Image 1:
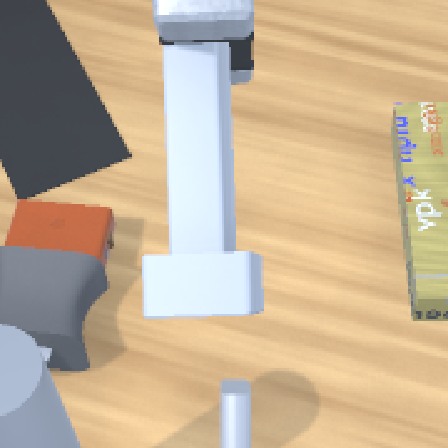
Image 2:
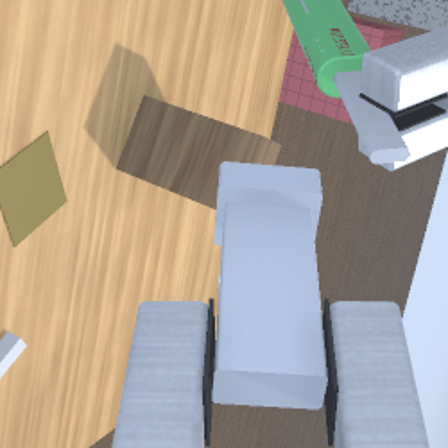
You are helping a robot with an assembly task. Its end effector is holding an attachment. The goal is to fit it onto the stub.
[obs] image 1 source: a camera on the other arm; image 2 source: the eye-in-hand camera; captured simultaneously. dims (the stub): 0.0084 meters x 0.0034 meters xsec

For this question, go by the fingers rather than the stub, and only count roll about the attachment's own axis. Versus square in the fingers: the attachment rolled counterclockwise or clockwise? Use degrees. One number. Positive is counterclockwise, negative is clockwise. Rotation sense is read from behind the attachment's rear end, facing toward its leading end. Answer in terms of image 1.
-5
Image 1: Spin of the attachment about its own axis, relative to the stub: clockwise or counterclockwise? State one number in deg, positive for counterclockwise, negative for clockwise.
-7
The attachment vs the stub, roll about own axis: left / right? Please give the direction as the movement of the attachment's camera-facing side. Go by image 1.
left
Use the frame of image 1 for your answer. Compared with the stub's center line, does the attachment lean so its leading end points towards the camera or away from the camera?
towards
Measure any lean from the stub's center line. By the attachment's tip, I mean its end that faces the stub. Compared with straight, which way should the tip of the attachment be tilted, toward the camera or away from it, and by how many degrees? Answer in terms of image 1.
Away from the camera, 7°
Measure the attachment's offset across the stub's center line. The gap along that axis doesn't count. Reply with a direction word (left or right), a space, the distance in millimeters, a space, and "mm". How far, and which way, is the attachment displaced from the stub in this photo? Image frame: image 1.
left 3.5 mm
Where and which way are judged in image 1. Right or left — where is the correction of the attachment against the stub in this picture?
Right
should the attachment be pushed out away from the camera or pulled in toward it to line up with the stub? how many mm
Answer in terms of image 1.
pulled in toward the camera, 25.9 mm
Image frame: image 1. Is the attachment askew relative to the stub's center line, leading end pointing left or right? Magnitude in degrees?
right, 2°
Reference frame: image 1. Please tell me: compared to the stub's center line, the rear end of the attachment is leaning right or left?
left
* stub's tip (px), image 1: (235, 386)
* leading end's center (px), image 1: (207, 315)
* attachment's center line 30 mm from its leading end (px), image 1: (199, 96)
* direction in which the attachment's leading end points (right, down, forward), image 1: [0.04, 1.00, -0.04]
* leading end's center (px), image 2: (266, 193)
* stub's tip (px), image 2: (390, 155)
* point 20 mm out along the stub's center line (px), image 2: (420, 215)
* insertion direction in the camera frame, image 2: [-0.13, -0.48, 0.87]
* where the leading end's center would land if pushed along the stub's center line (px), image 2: (263, 181)
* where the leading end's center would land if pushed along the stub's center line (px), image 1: (207, 346)
